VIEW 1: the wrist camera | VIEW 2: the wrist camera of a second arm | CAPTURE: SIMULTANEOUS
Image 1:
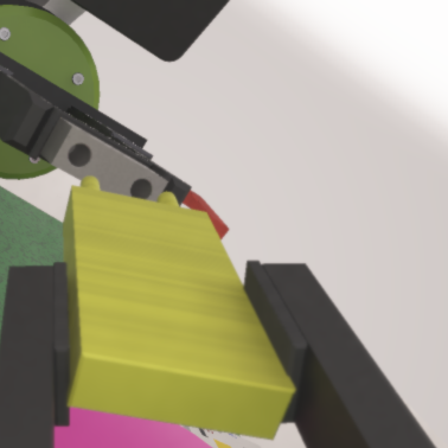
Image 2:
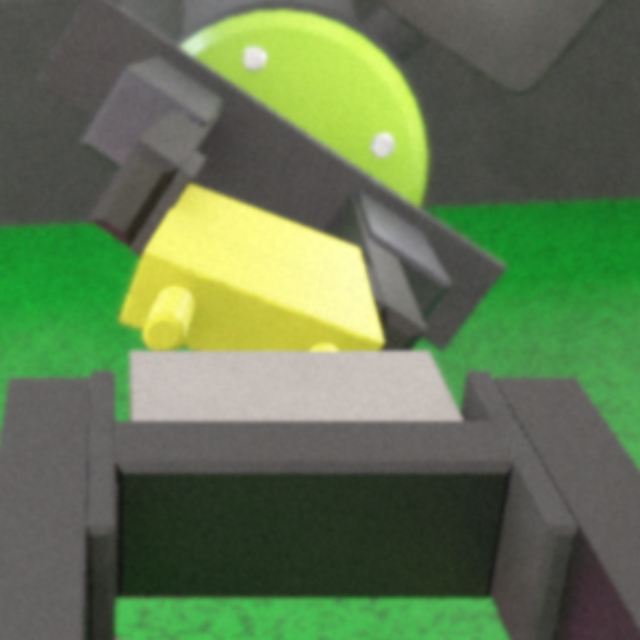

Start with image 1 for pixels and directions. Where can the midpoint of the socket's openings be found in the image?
[111, 173]

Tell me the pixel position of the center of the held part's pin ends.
[127, 191]

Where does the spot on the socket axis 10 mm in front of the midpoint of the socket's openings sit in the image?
[123, 183]

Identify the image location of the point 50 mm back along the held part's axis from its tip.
[155, 297]

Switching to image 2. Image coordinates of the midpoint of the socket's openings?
[276, 399]

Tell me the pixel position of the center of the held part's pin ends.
[245, 366]

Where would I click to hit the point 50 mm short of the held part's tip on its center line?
[257, 274]

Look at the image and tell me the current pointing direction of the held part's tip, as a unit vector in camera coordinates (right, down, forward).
[-0.13, 0.32, -0.94]

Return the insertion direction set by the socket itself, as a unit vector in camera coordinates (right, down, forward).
[0.00, 0.49, -0.87]

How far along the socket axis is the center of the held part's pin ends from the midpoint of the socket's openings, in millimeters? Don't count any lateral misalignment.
9.8 mm

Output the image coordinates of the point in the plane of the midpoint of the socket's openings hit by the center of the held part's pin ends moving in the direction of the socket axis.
[254, 410]

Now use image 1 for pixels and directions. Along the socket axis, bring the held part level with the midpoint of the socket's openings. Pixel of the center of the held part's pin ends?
[115, 181]

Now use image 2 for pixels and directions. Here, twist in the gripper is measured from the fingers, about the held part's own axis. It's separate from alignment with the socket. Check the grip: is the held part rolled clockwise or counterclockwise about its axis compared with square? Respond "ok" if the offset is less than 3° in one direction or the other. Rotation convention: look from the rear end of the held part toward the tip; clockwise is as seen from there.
Clockwise

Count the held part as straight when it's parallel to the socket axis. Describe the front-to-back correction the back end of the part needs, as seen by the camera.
Leaning toward the camera

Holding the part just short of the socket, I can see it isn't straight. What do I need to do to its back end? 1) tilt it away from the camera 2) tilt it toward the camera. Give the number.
2

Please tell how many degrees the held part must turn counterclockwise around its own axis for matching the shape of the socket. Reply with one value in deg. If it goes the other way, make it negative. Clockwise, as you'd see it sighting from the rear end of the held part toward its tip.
-19

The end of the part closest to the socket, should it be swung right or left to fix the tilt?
It should be swung right.

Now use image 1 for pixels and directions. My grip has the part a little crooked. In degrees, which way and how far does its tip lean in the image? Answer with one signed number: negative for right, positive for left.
-12°

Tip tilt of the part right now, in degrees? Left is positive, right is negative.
-12°
